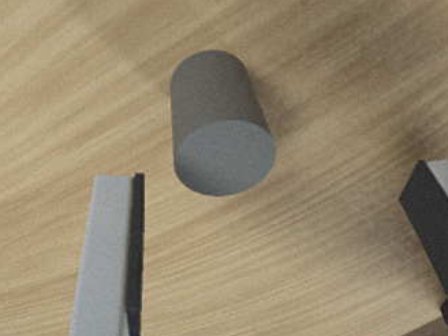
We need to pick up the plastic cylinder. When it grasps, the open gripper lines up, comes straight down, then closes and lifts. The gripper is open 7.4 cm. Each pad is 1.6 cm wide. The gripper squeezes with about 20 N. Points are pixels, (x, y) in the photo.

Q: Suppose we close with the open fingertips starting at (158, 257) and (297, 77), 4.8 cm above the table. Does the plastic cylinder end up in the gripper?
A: No.
